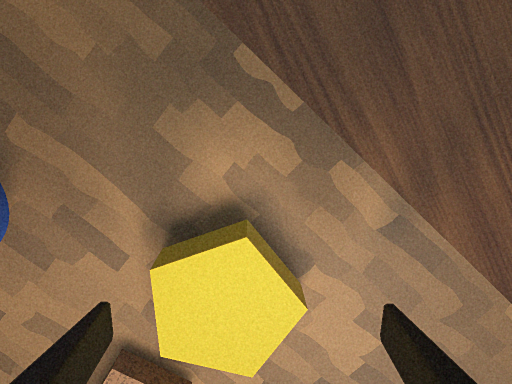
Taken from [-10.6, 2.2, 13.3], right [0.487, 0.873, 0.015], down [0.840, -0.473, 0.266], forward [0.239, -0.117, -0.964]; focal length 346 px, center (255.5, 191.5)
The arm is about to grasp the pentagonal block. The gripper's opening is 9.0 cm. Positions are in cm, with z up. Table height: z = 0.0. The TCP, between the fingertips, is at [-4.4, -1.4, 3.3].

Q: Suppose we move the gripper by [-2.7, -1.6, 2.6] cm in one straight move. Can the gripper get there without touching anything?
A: Yes
